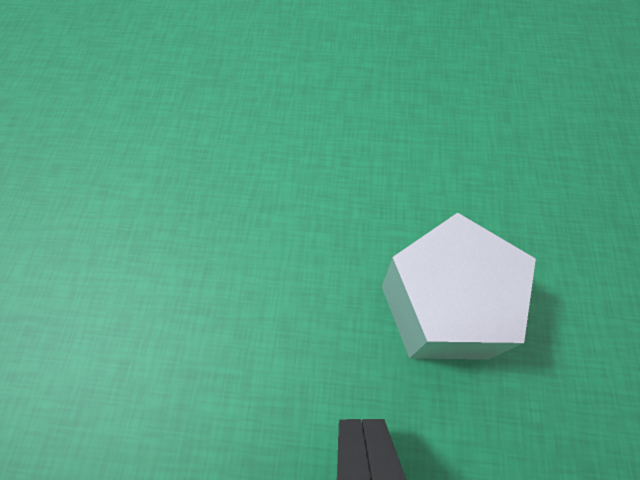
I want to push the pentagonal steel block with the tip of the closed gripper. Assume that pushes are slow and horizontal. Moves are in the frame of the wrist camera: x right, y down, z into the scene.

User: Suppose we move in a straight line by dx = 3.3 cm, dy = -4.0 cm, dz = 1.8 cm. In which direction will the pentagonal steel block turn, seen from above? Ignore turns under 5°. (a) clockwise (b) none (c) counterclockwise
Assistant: b
